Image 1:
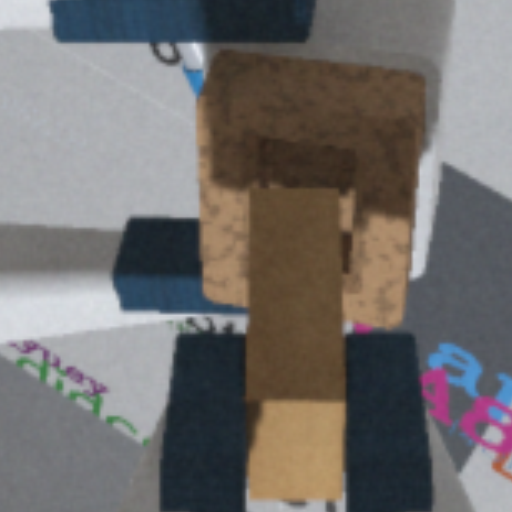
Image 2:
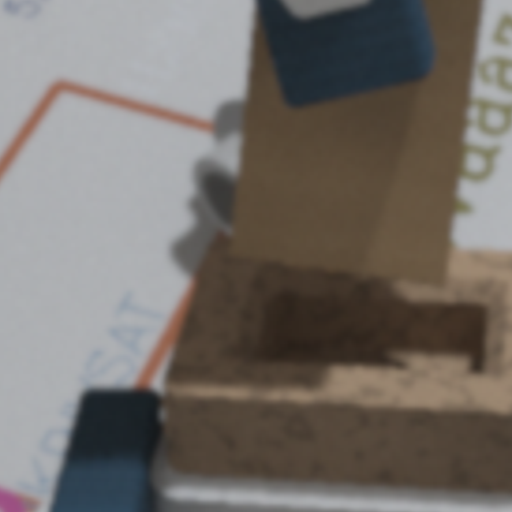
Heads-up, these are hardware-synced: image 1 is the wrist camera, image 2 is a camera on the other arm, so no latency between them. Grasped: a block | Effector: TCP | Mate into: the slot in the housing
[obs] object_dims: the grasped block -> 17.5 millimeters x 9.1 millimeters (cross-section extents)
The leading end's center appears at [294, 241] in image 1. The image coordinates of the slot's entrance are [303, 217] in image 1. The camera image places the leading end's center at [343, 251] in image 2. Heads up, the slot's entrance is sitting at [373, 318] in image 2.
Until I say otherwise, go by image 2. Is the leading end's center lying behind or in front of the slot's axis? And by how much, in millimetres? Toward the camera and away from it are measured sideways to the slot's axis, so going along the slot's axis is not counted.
0.6 mm behind
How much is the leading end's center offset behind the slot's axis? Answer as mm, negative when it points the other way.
+0.6
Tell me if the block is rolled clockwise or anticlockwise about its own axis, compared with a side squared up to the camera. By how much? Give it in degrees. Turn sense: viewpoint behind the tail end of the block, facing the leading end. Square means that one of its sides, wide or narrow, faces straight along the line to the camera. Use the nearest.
4° clockwise
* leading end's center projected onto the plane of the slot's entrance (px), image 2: [344, 315]
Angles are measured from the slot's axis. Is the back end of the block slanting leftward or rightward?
It slants rightward.
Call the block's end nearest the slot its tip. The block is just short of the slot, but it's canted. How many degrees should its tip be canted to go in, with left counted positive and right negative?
-7°
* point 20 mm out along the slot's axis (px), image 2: [371, 106]
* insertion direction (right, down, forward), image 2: [0.01, 0.89, 0.46]
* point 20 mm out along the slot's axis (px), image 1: [266, 352]
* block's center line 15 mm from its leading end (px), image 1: [295, 358]
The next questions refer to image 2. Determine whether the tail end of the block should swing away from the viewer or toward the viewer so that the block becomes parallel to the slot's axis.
toward
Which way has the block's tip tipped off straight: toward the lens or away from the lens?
Toward the lens, by 10°.
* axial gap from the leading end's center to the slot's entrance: 6.3 mm
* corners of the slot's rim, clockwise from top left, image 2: [270, 278], [489, 289], [484, 362], [250, 349]
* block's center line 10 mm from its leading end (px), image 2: [356, 136]
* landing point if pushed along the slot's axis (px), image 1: [305, 201]
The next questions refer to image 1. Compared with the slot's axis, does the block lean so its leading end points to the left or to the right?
left
